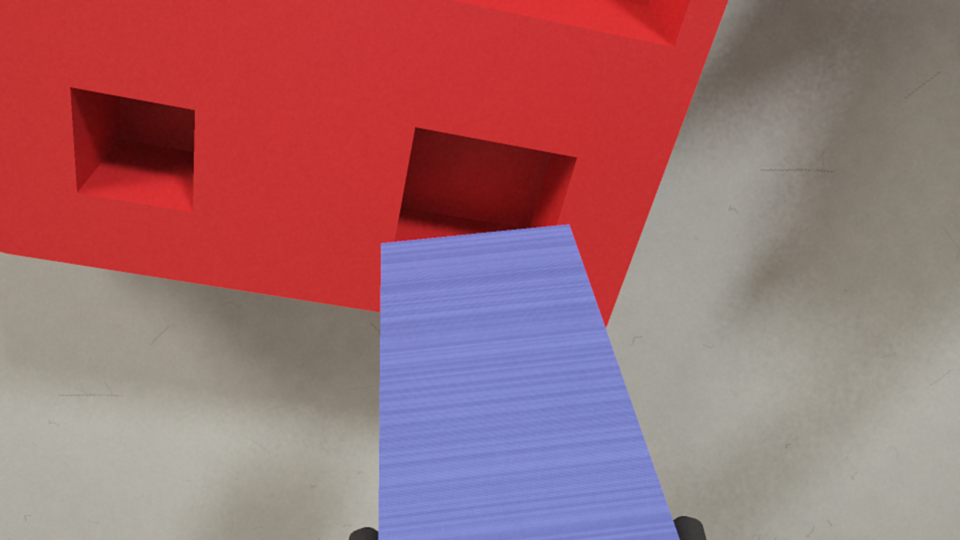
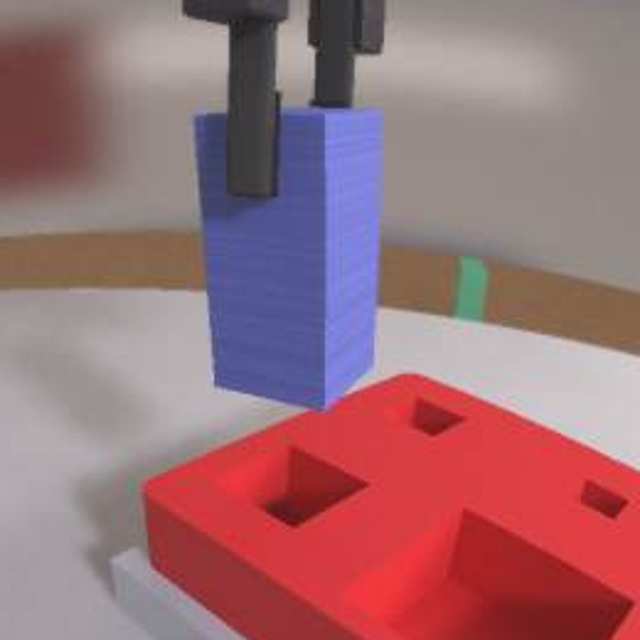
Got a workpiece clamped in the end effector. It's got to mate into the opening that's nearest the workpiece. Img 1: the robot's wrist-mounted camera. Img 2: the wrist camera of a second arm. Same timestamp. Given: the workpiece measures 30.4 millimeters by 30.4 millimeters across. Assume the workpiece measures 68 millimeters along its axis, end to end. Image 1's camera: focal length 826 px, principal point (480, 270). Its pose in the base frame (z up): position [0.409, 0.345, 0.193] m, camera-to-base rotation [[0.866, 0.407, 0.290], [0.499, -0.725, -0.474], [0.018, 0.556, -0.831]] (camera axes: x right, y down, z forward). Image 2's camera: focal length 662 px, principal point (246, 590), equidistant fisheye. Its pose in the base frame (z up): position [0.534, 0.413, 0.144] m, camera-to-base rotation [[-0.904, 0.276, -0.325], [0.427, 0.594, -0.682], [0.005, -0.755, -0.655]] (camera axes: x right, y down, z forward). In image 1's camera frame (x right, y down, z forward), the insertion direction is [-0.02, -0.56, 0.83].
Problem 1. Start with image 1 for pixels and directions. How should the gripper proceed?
Tilt the workpiece's rear end 4 degrees to the left, pivoting on its tip. Roll it 15 degrees clockwise, as seen from its rear end. Then push it straight in.
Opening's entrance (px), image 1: (480, 213)
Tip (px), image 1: (481, 308)
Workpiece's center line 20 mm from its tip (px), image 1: (493, 387)
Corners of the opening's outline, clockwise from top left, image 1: (415, 127), (577, 157), (537, 289), (390, 264)
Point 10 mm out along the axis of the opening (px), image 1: (480, 239)
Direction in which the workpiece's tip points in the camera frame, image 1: [-0.09, -0.56, 0.82]
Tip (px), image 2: (296, 375)
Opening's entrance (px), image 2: (291, 482)
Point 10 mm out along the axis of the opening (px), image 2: (292, 451)
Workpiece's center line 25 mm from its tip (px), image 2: (295, 284)
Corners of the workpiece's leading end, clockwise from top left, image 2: (214, 387), (273, 344), (373, 366), (324, 413)
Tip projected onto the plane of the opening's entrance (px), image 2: (291, 481)
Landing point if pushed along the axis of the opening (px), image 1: (478, 213)
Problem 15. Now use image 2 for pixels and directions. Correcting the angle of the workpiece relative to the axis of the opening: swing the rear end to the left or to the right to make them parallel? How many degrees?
3 degrees right
